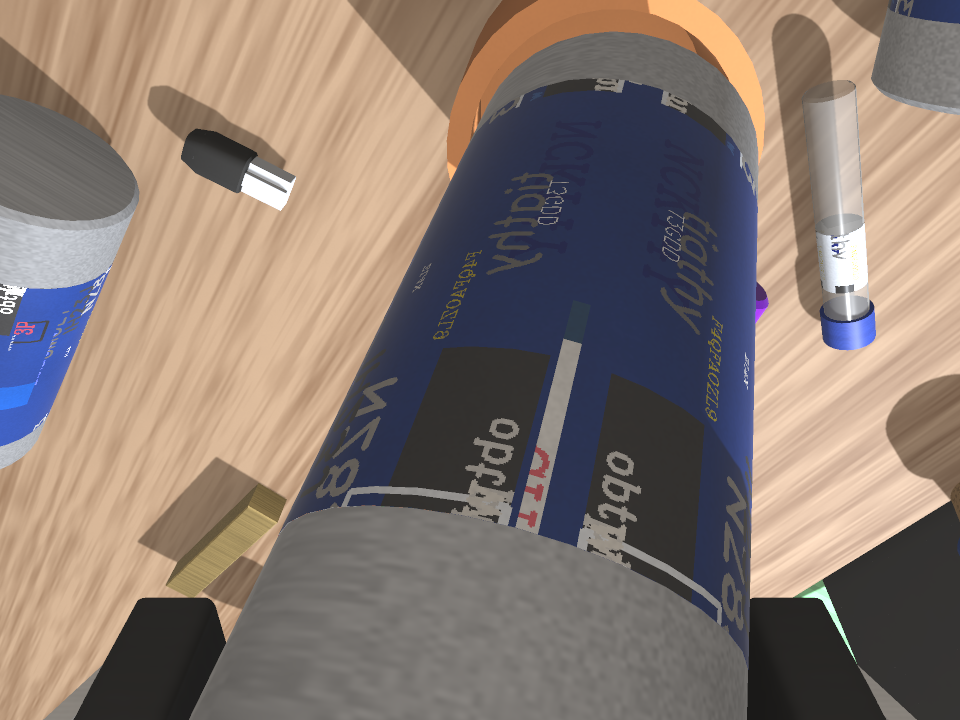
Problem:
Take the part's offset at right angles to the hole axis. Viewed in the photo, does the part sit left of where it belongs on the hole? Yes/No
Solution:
No
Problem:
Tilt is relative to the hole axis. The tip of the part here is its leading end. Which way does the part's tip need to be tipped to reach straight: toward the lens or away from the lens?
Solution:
Away from the lens, by 11°.
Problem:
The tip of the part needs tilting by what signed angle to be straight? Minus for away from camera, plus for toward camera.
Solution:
-11°
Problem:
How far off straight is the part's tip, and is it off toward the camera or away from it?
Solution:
11°, toward the camera
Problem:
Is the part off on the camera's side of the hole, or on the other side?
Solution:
the camera's side
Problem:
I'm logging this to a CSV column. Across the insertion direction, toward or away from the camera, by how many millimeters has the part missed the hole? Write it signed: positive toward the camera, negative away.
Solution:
3
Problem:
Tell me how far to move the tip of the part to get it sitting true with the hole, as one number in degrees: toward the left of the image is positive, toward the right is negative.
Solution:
16°
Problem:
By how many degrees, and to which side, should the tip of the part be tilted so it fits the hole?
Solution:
16° to the left
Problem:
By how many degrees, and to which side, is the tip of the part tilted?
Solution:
16° to the right
